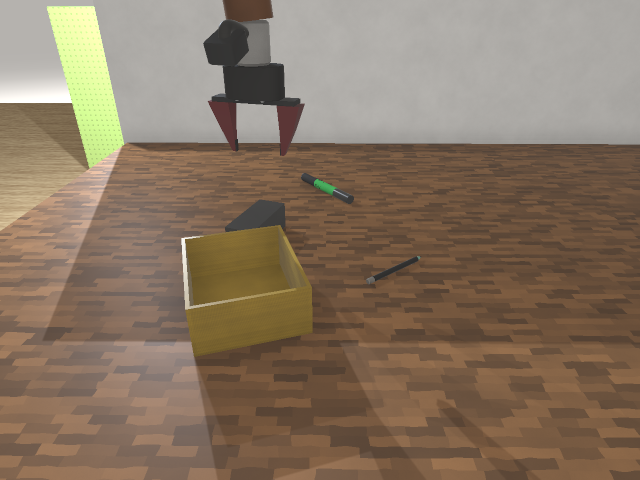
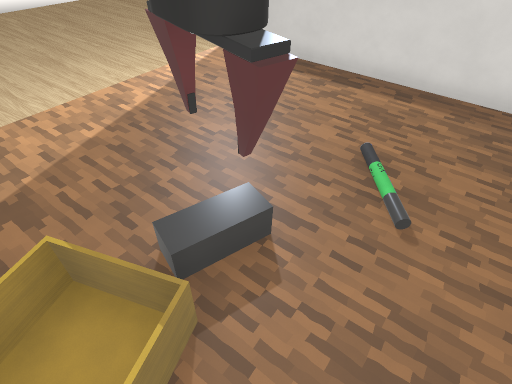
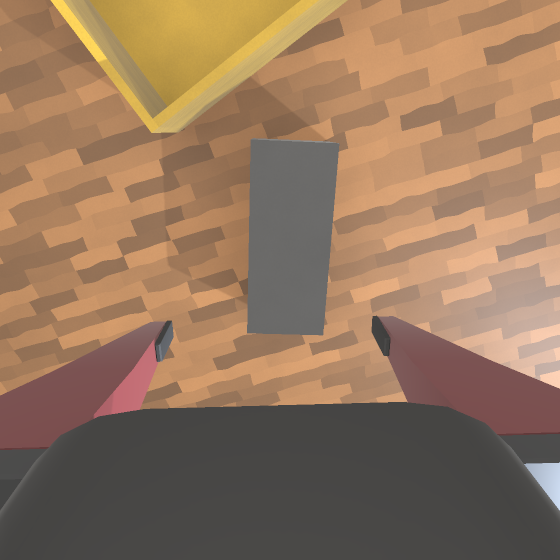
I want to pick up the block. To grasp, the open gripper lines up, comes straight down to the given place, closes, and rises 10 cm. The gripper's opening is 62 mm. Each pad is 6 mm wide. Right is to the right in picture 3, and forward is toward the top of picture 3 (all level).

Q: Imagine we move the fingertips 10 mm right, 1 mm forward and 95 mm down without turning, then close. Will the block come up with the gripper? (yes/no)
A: yes

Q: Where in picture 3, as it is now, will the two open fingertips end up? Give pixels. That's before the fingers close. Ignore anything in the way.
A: (231, 246) and (349, 243)

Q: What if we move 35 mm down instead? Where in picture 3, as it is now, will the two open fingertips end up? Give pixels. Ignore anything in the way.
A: (192, 288) and (350, 285)

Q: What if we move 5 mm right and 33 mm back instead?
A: (195, 416) and (378, 410)

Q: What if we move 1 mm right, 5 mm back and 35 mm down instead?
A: (196, 299) and (353, 296)

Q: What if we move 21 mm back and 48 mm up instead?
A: (134, 507) and (414, 499)
